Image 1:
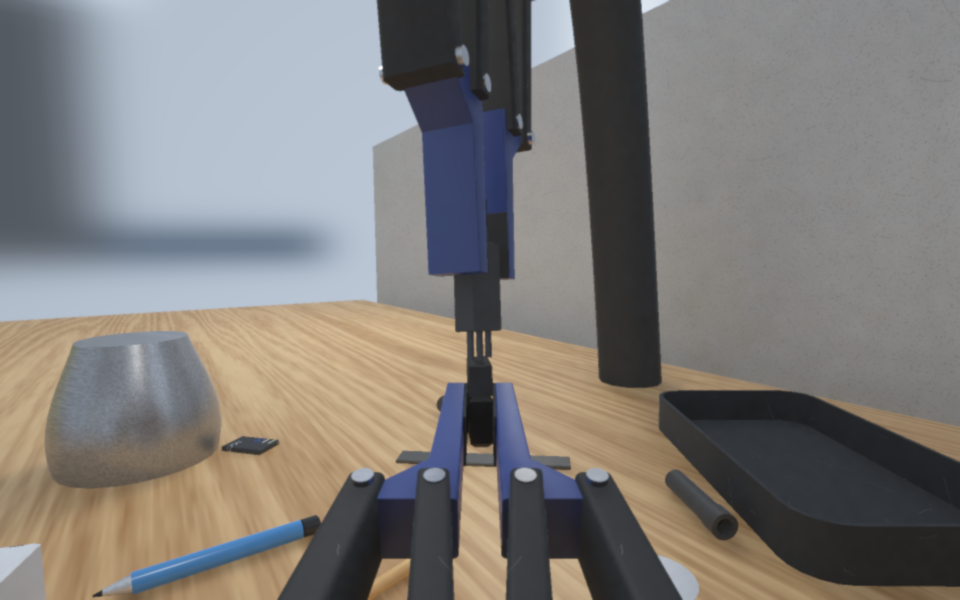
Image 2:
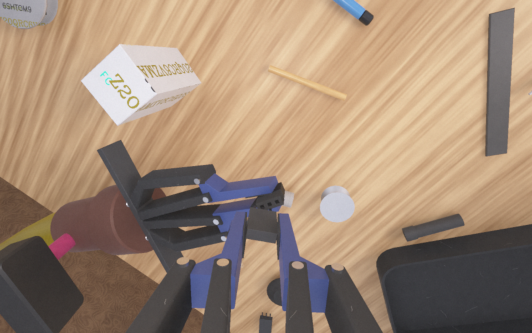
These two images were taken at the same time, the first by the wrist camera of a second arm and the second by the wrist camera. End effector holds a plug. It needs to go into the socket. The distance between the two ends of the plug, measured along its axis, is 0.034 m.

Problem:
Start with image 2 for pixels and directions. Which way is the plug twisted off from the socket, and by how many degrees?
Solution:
Clockwise, 34°
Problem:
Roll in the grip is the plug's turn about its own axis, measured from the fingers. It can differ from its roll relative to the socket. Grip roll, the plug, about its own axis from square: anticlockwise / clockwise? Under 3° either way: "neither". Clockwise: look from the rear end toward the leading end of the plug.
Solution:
Clockwise
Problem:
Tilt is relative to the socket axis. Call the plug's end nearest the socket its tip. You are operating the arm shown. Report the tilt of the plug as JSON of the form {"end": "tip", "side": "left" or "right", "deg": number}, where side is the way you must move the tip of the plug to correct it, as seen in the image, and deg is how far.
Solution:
{"end": "tip", "side": "right", "deg": 5}
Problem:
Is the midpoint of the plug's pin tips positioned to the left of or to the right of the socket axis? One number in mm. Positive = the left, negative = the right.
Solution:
3.9
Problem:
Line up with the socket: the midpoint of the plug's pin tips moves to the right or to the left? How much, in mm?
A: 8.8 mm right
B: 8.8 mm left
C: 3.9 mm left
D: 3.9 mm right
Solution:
D
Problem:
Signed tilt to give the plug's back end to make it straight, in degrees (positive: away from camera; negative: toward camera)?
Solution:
+3°
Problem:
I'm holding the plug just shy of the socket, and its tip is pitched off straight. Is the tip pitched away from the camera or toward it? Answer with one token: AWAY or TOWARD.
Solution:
AWAY
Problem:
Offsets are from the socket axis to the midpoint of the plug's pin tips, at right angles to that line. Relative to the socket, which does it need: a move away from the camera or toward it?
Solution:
toward
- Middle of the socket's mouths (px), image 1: (478, 360)
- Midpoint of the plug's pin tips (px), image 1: (480, 358)
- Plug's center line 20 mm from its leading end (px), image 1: (478, 289)
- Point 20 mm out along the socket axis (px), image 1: (477, 293)
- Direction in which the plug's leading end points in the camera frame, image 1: [0.03, 1.00, -0.05]
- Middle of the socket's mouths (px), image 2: (269, 204)
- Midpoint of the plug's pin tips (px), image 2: (262, 208)
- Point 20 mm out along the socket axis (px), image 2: (266, 220)
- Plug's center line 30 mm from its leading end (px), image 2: (261, 232)
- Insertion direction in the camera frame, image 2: [0.10, -0.34, 0.94]
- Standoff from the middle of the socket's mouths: 1.3 mm
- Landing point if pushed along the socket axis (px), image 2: (262, 207)
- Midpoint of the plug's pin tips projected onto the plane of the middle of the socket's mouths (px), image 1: (480, 363)
